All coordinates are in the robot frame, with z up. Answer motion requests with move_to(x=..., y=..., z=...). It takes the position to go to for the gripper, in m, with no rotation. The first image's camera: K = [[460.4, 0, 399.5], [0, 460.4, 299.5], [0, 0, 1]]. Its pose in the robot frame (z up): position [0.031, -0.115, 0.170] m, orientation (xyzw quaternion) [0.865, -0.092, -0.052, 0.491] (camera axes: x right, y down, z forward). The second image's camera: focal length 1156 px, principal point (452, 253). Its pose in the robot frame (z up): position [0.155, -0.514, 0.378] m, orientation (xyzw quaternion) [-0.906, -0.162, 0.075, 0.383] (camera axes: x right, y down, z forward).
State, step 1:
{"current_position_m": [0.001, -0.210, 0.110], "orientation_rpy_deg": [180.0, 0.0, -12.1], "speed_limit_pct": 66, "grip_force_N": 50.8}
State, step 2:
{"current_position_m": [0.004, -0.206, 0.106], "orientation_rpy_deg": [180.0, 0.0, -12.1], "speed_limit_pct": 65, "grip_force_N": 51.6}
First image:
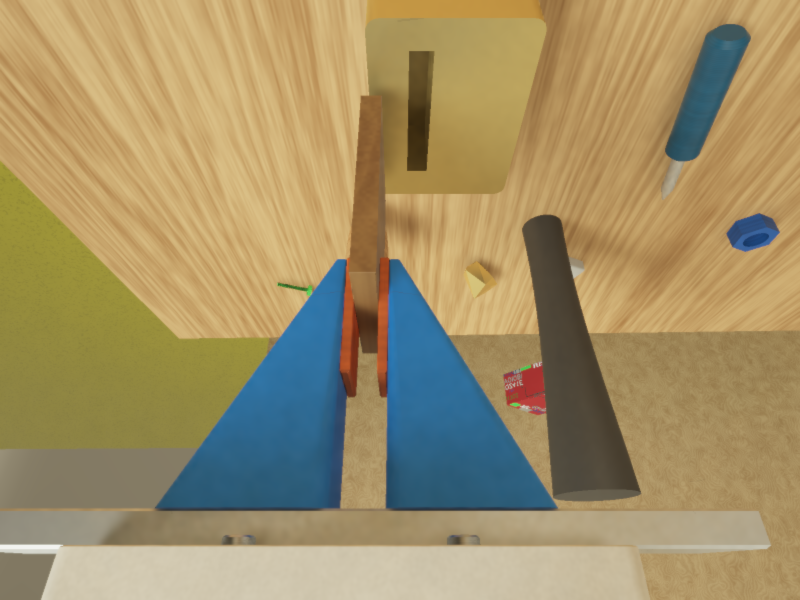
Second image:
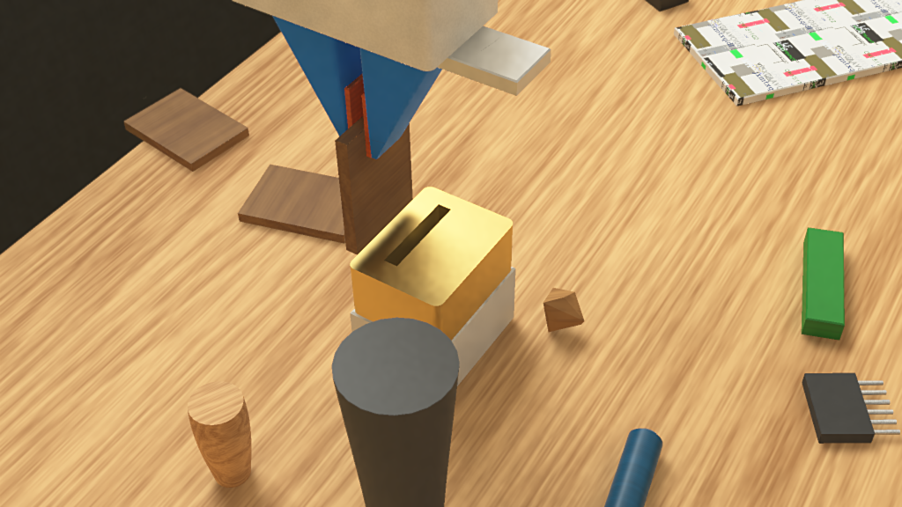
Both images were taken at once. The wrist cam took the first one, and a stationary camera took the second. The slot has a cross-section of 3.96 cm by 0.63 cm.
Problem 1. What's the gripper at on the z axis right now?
0.106 m
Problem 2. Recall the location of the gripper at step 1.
[0.001, -0.210, 0.110]
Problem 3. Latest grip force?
51.6 N
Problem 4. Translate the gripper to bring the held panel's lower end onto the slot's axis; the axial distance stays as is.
move_to(x=0.018, y=-0.201, z=0.106)
